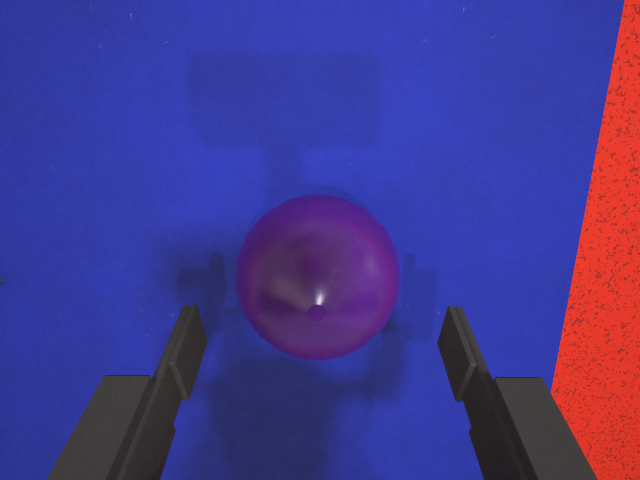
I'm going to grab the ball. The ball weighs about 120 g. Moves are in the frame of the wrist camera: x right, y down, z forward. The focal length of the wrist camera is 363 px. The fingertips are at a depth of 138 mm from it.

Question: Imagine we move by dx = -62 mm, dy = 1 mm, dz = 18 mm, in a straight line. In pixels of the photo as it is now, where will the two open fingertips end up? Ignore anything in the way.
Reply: (72, 317) and (283, 318)

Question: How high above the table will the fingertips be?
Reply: 51 mm

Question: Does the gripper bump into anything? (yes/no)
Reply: yes

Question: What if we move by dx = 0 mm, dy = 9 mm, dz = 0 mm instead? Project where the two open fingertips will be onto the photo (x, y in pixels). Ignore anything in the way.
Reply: (202, 347) and (442, 348)

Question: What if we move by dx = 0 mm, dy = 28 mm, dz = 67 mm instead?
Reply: (241, 345) and (401, 346)
